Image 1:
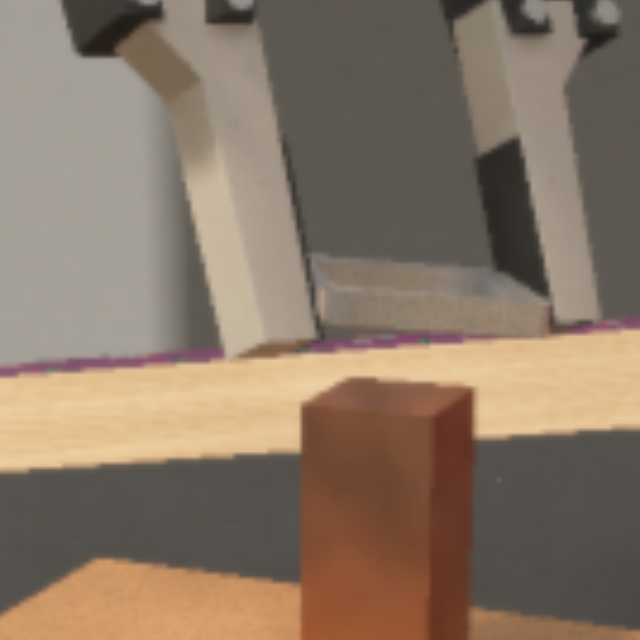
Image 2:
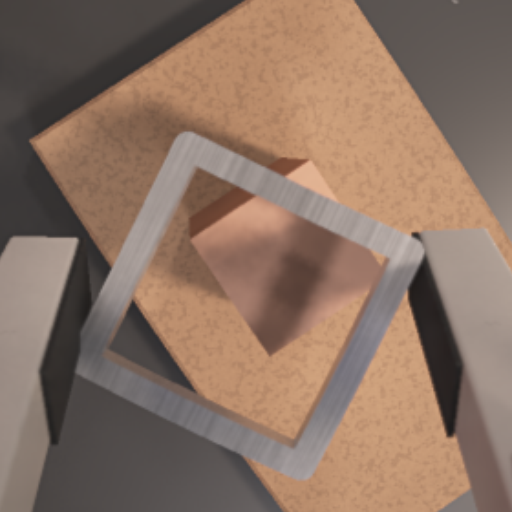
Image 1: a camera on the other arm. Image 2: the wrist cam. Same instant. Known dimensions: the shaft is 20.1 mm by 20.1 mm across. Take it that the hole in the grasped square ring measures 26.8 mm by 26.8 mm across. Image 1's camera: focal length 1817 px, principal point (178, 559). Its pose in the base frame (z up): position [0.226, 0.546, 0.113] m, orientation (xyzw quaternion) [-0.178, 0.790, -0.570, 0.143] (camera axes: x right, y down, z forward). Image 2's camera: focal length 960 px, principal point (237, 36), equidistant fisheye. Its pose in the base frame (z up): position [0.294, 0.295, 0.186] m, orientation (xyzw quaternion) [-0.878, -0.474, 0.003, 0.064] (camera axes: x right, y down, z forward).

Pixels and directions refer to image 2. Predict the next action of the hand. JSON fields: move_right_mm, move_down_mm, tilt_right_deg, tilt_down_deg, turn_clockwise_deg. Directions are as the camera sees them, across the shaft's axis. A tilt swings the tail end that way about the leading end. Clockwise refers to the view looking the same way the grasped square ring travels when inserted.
{"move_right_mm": 6.8, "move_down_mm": -4.6, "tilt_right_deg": 6, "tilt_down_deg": 2, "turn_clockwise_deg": 31}
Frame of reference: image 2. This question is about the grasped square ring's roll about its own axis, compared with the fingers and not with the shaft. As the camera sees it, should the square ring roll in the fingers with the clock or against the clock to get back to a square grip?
against the clock
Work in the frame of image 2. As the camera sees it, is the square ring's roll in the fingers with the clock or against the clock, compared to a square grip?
with the clock
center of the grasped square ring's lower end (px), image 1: (409, 312)
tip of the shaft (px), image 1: (389, 395)
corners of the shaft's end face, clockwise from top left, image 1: (299, 404), (350, 376), (476, 386), (432, 416)
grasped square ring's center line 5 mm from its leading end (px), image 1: (413, 278)
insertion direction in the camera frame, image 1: [0.02, 0.95, 0.31]
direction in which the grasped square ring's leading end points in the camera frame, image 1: [-0.08, 0.95, 0.30]
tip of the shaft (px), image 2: (290, 259)
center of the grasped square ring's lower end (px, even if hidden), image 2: (246, 304)
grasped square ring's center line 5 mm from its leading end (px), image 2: (244, 309)
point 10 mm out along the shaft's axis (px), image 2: (298, 268)
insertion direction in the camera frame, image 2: [-0.05, 0.12, 0.99]
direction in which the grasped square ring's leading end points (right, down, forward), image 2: [0.04, 0.16, 0.99]
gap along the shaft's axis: 11 mm
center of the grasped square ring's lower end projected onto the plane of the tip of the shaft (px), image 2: (241, 292)
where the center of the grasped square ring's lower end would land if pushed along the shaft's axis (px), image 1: (407, 383)
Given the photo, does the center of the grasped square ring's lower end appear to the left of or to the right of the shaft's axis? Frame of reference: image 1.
right
